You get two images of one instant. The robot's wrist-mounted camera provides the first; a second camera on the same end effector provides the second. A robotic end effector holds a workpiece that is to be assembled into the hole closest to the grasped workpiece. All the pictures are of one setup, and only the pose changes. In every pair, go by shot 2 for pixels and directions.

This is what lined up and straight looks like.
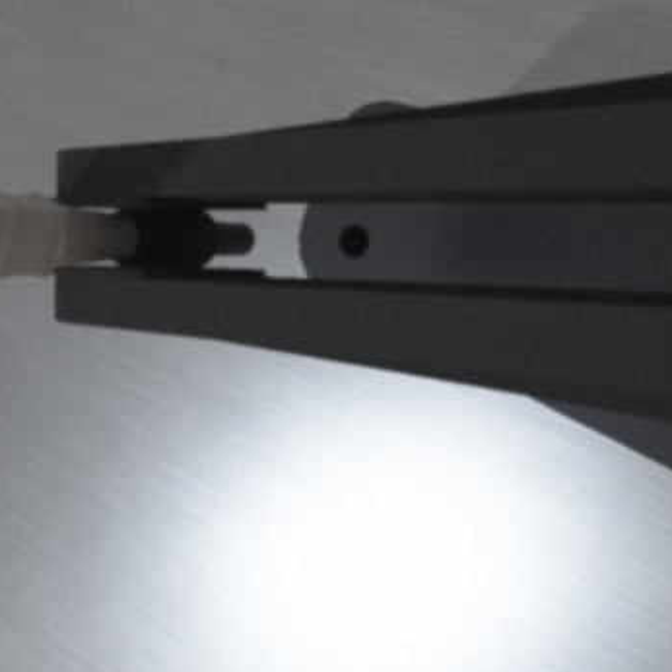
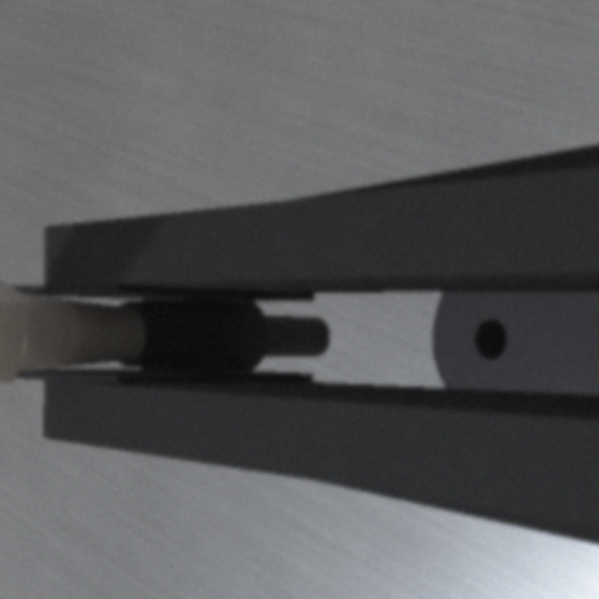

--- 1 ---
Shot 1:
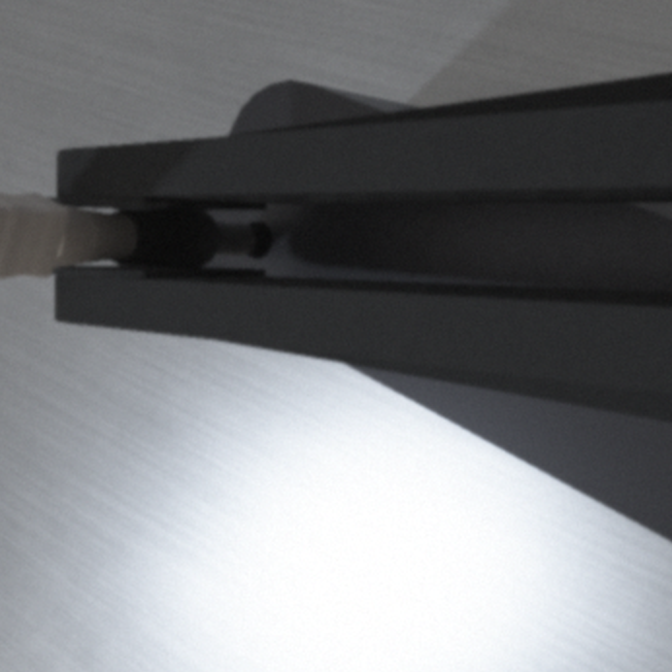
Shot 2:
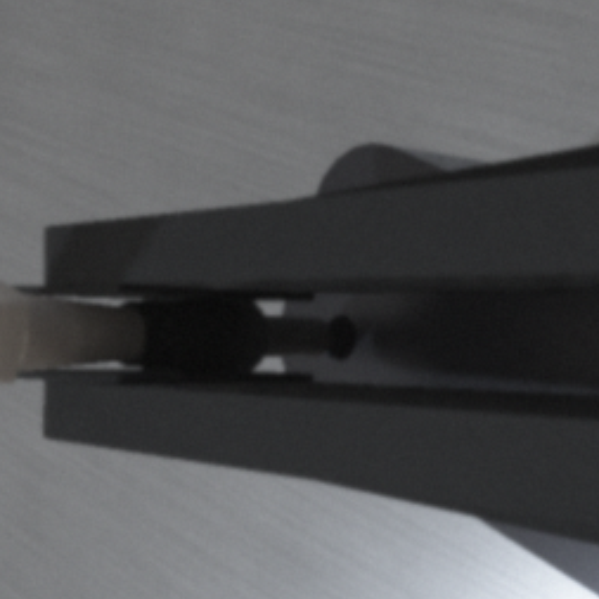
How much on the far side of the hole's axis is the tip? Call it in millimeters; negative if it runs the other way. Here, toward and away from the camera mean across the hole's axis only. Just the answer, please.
+0.1

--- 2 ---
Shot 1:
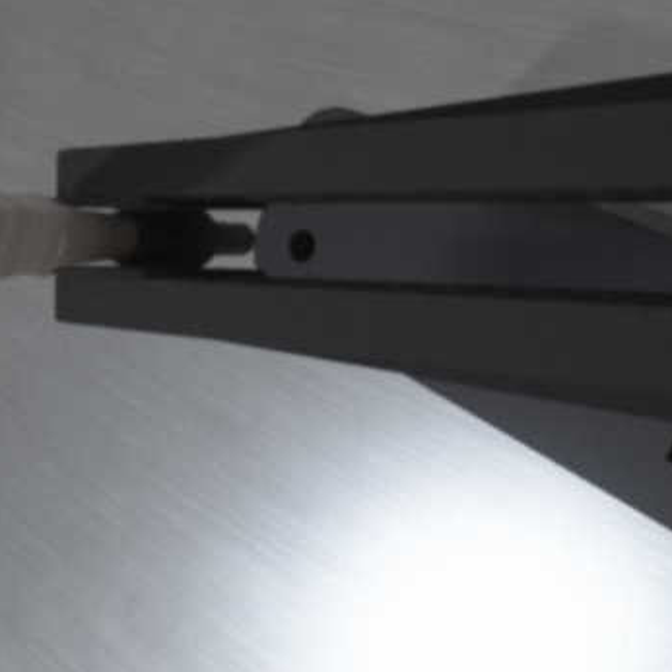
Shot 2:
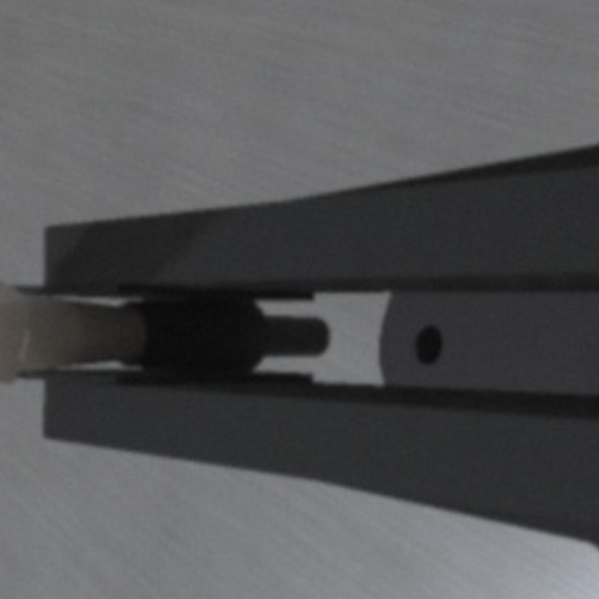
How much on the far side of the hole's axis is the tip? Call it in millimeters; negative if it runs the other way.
-8.1
